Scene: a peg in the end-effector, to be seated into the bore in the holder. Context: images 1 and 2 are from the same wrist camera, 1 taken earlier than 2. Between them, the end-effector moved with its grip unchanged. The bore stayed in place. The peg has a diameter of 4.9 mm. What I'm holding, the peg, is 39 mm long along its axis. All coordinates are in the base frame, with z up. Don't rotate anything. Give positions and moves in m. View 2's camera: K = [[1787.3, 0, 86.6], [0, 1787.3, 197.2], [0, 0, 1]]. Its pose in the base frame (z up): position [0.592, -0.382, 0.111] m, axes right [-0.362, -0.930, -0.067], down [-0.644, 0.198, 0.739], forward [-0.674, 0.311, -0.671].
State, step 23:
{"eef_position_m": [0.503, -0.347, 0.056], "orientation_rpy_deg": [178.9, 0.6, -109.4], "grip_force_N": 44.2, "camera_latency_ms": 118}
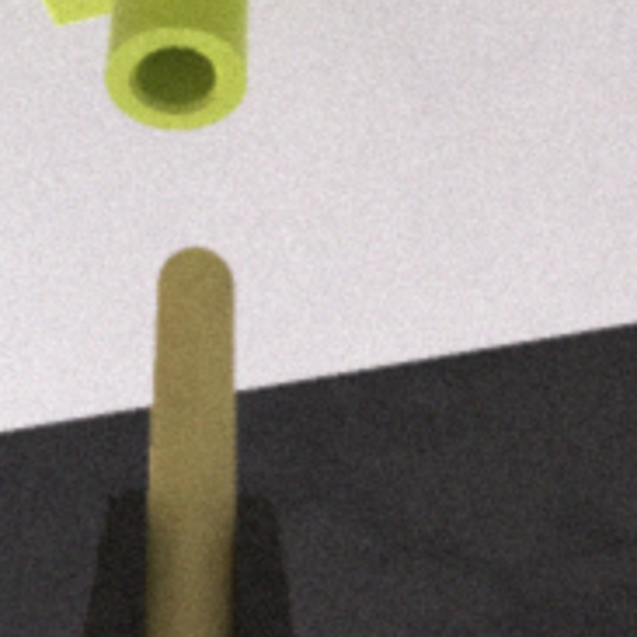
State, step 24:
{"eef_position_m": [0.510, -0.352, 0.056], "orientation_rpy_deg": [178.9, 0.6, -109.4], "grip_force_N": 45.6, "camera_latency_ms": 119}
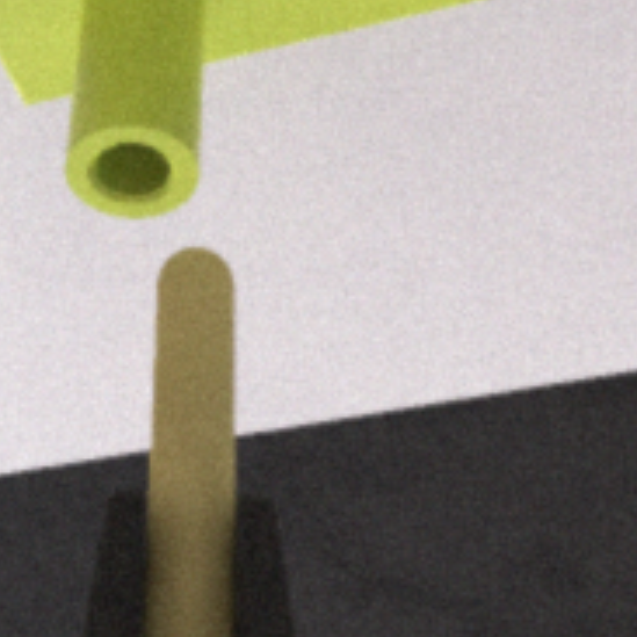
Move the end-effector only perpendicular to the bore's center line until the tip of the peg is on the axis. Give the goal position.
[0.510, -0.347, 0.056]

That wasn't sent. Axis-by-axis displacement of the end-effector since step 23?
[0.007, -0.005, 0.000]
